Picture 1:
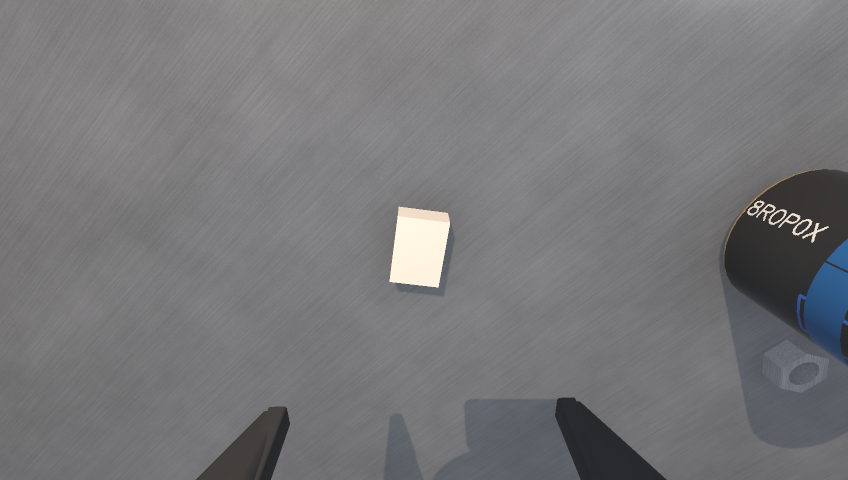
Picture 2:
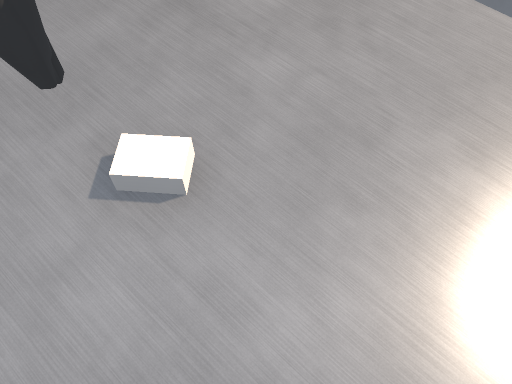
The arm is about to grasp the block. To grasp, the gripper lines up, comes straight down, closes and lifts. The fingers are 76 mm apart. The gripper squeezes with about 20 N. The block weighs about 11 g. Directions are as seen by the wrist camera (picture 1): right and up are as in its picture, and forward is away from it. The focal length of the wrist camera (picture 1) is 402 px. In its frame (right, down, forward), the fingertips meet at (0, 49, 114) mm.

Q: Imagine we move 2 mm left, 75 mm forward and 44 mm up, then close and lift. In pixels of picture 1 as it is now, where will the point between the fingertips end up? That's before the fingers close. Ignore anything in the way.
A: (418, 249)

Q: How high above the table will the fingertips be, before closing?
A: 18 mm

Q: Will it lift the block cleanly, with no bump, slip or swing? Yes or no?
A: No

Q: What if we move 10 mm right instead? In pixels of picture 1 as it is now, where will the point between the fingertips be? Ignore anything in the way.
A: (456, 410)
